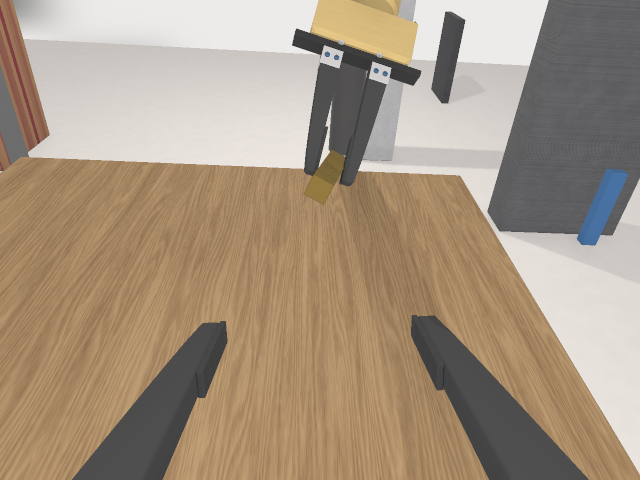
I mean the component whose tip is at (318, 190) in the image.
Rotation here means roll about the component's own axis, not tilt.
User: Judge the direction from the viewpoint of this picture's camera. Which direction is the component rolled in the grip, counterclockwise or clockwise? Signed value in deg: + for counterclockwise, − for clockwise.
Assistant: -9.5

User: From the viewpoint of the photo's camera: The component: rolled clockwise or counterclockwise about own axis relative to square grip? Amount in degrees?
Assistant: Clockwise, 9.5°

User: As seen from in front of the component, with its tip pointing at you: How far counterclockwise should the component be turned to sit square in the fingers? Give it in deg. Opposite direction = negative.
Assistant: 9.5

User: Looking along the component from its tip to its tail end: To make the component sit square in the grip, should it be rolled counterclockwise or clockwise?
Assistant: Counterclockwise

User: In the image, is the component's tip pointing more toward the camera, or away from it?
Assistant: Toward
